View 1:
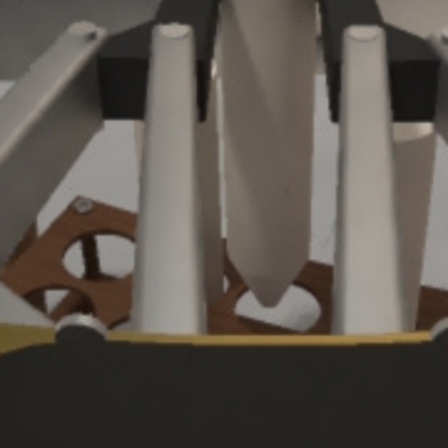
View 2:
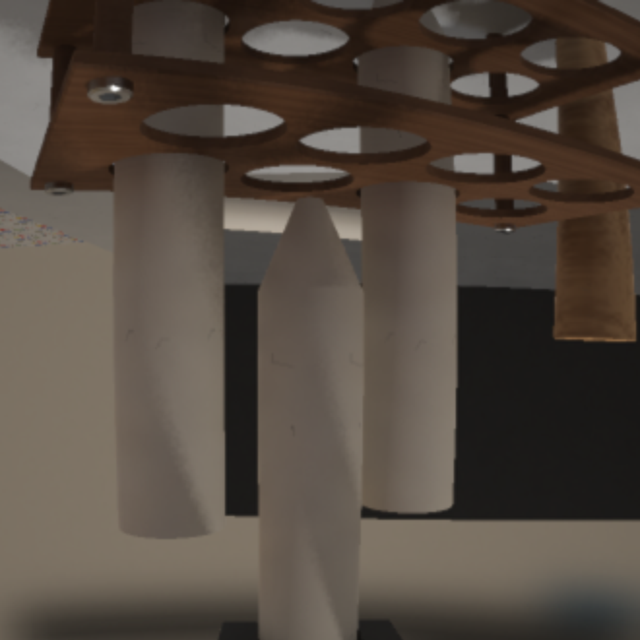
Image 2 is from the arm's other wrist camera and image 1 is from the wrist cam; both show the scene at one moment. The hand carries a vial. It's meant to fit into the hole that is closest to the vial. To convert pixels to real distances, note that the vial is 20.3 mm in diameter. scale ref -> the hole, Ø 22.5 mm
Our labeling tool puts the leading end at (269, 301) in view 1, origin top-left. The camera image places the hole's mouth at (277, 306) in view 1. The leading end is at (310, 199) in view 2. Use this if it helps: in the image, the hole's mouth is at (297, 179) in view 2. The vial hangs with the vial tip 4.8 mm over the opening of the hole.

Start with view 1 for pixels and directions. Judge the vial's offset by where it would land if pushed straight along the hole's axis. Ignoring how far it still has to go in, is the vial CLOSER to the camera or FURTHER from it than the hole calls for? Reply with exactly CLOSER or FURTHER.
CLOSER

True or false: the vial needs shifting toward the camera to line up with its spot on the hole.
False

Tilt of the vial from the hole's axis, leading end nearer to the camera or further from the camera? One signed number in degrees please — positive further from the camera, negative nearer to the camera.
0.0
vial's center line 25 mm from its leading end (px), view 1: (268, 228)
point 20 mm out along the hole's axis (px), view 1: (277, 250)
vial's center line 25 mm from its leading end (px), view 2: (310, 327)
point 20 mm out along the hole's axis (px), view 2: (297, 278)
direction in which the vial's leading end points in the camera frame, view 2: [0.00, -0.99, -0.15]
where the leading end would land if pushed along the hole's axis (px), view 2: (309, 176)
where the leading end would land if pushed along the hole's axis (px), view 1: (269, 314)
